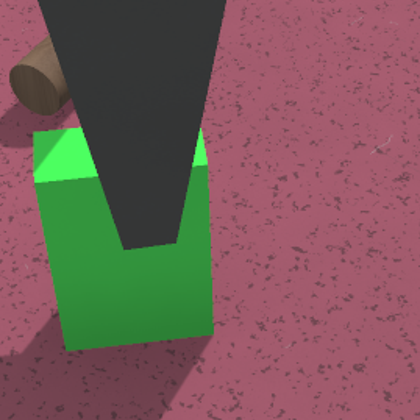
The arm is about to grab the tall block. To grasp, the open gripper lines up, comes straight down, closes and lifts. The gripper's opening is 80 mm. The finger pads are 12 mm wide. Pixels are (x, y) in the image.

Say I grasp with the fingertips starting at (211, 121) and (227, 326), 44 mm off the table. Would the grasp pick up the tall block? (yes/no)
yes
